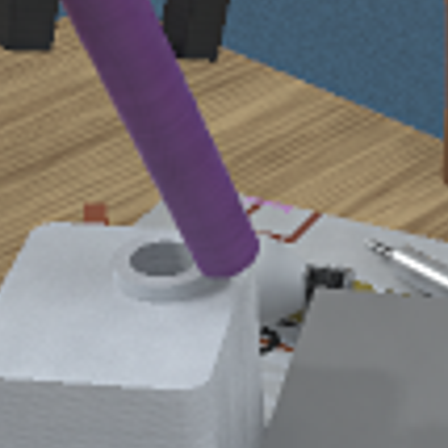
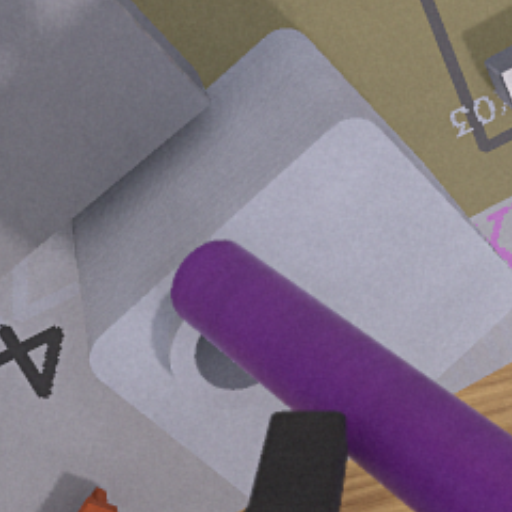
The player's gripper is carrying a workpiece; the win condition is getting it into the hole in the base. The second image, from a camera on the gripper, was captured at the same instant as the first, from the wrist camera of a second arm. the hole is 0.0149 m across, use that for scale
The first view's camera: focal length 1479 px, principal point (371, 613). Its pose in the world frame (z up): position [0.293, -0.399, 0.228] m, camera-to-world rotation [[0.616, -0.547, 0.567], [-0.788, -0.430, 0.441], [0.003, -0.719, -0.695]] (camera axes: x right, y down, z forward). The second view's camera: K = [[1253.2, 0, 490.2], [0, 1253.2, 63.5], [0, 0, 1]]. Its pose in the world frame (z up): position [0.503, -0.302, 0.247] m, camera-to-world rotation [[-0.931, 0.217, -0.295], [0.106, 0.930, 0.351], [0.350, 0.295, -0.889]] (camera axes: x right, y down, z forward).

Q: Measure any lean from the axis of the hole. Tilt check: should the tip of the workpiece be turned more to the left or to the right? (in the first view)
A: left
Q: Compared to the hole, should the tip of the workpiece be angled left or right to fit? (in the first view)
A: Left.
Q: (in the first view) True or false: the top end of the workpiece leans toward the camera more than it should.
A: True
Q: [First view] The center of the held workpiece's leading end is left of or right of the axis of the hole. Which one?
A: right
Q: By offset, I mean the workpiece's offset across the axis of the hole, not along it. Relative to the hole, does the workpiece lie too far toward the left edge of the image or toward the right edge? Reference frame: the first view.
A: It lies too far toward the right edge.
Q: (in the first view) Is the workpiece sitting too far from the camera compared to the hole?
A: No
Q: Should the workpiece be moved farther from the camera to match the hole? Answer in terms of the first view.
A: Yes
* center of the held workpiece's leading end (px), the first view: (228, 253)
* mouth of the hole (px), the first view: (163, 258)
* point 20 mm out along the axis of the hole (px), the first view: (154, 173)
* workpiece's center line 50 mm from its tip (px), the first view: (134, 60)
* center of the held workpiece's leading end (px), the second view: (212, 282)
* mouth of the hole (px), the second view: (239, 350)
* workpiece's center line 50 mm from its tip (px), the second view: (407, 430)
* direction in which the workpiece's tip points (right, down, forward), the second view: [-0.66, -0.26, 0.70]
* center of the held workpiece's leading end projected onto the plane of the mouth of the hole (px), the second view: (206, 264)
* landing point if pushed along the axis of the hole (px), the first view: (230, 280)
